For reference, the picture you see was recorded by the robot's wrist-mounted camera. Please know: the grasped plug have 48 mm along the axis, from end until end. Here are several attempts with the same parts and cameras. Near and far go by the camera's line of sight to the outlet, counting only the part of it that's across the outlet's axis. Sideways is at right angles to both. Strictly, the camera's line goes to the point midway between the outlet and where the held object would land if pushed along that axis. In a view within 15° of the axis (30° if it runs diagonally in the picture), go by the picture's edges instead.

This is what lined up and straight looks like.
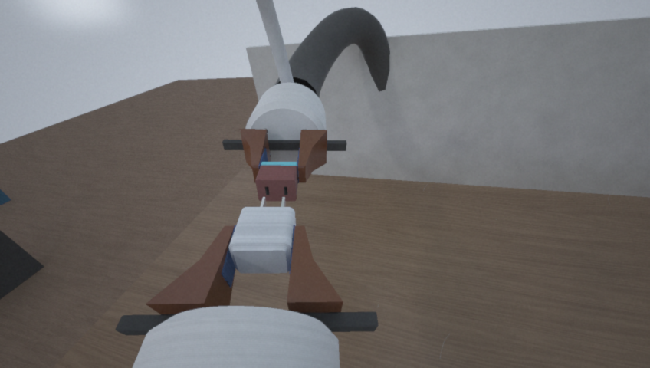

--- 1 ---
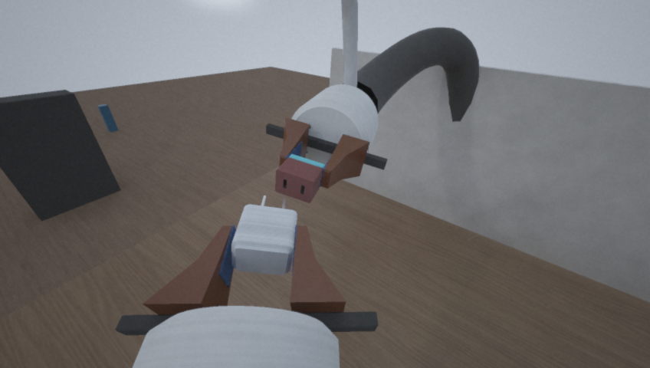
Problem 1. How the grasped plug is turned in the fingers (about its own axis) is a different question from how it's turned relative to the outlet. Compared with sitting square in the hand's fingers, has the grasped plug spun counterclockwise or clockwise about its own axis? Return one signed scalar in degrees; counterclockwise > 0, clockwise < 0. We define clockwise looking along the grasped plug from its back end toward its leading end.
-10
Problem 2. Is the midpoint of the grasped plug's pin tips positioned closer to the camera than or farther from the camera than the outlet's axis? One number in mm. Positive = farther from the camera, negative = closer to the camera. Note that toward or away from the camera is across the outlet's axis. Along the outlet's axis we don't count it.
11.6
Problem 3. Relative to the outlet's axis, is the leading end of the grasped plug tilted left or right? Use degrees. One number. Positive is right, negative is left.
-18
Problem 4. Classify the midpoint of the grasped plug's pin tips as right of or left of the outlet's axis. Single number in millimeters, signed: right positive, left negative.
-4.4

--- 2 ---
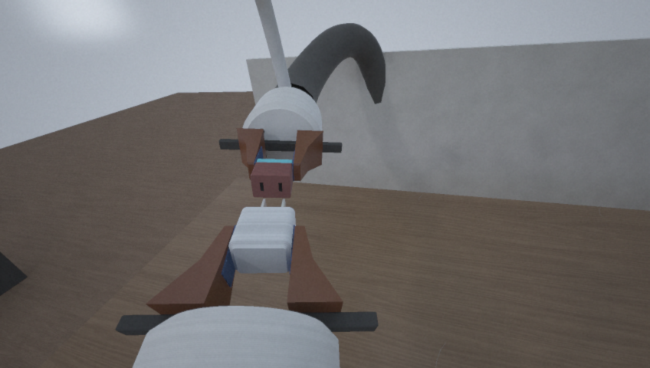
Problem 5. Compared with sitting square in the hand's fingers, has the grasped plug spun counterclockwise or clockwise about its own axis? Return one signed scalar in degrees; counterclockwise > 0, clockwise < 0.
0
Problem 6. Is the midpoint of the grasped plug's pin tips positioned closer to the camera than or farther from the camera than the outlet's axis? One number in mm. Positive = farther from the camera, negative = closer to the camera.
3.1
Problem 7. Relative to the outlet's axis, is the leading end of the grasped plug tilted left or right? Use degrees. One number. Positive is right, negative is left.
0
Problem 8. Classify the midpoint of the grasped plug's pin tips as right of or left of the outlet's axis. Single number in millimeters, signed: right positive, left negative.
4.7
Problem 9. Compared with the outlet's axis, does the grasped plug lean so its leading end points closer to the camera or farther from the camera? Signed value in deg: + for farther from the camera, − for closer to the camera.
0

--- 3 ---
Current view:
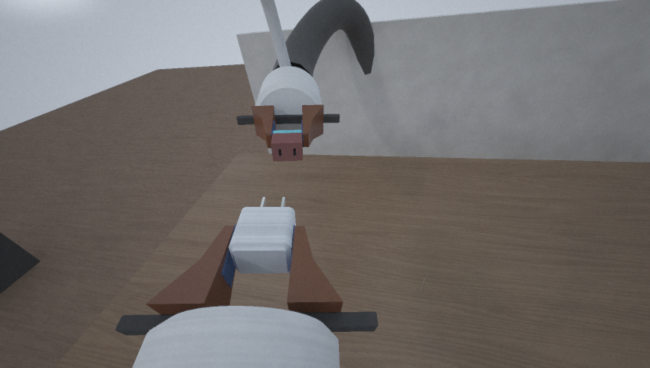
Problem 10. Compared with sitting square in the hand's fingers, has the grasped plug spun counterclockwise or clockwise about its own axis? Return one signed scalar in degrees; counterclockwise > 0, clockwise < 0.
0
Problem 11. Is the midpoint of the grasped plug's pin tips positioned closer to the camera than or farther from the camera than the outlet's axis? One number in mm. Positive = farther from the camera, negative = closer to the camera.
-4.1
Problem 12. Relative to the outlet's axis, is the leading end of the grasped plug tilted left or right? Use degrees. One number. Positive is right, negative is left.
4
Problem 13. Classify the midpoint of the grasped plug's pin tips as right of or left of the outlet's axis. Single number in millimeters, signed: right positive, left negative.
-6.3
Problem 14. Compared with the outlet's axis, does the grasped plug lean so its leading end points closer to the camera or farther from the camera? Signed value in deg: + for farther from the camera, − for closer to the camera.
2

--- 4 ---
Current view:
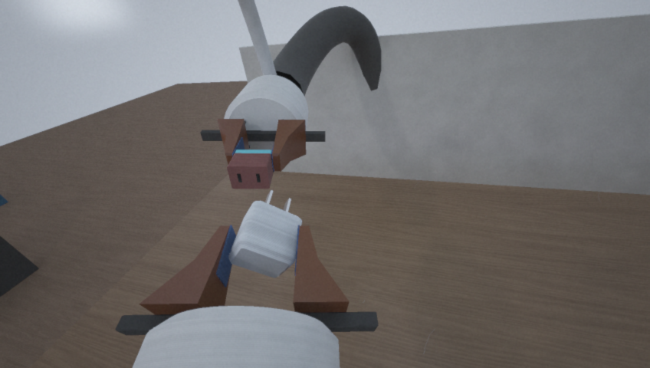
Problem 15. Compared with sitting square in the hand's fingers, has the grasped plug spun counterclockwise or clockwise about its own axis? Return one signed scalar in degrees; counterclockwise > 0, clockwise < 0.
-30
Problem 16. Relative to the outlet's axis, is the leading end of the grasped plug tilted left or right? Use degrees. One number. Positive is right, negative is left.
3
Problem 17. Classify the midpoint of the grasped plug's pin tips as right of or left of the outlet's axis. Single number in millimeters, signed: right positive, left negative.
22.4
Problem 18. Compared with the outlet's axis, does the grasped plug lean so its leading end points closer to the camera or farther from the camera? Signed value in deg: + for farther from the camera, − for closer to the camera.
-8

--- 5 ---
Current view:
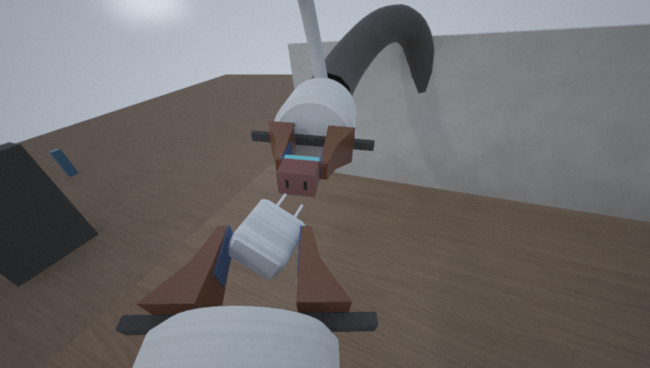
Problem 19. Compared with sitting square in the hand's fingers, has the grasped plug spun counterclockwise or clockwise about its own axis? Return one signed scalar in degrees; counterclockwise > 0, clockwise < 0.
-26
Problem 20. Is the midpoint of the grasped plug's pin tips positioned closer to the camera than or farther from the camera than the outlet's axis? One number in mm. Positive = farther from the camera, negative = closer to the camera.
4.1
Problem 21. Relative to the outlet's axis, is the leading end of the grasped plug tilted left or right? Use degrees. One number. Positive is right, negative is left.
11
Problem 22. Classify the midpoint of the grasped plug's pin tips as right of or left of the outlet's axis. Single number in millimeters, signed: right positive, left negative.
1.5
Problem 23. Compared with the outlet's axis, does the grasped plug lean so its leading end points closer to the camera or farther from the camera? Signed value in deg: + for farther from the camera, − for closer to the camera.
-4

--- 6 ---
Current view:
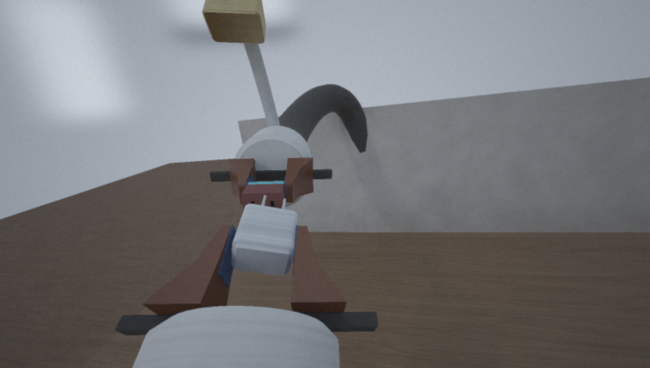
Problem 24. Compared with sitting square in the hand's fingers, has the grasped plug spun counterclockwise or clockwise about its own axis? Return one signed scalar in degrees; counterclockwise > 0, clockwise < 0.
-13
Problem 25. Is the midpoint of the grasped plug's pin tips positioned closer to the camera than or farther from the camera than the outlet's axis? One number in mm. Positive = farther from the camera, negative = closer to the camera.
-7.7
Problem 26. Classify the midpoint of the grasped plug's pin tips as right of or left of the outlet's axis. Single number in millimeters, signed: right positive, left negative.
6.3
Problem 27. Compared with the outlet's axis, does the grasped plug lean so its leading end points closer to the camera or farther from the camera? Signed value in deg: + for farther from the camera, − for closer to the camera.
-18

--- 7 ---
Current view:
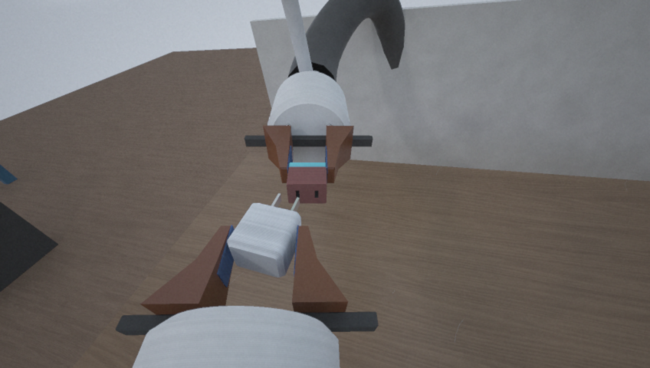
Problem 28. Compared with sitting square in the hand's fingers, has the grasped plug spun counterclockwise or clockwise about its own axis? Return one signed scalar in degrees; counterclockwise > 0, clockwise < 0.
0
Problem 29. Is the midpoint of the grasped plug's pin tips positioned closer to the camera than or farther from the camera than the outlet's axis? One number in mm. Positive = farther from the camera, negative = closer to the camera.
-1.2
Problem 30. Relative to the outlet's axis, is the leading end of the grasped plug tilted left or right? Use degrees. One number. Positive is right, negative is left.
17
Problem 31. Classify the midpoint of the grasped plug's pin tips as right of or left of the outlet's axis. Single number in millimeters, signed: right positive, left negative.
-11.4
